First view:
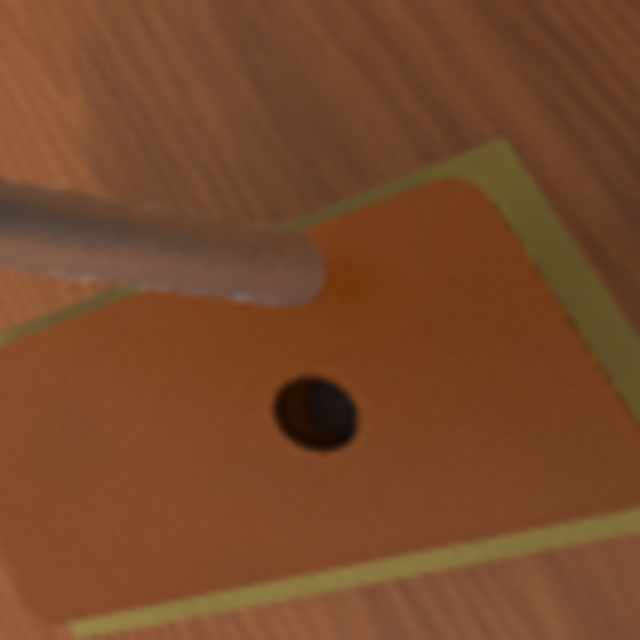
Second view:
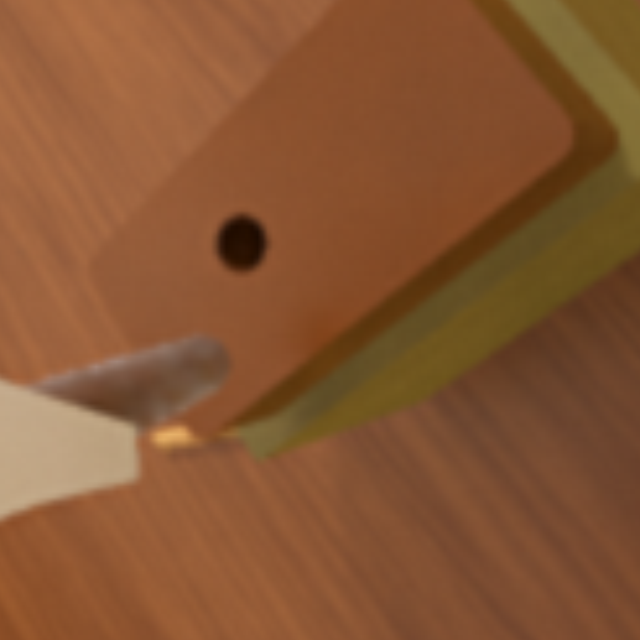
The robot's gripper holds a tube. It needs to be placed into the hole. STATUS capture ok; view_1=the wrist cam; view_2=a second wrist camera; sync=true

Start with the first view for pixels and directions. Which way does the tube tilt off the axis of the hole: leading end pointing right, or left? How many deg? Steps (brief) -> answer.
Leading end at (286, 267)
50 mm back along its center line: (19, 226)
If it were straight, that would be at (179, 245)
The difference has a component of 167.7 px left
At about 9.31 px/mm, that's 167.7 / 9.31 = 18.0 mm
Its back end leans asin(18.0 / 50) = 21° that way, so its leading end points right
Answer: right, 21°

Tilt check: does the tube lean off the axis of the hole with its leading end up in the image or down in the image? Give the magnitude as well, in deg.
down, 4°

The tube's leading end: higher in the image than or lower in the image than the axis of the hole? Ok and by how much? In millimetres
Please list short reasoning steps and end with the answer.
Leading end at (286, 267), hole at (314, 413)
Gap along the axis ≈ 21.0 mm
Pushed straight in, it lands at (316, 274)
Its miss has a component of 141.1 px up in the image
Scale that way ≈ 6.85 px/mm
Offset = 141.1 / 6.85 = 20.6 mm
Answer: higher, 20.6 mm
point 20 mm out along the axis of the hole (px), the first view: (285, 422)
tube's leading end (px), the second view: (200, 365)
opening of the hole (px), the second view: (241, 243)
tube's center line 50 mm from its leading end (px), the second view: (130, 395)
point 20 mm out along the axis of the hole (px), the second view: (182, 248)
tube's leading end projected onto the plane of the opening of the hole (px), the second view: (260, 351)
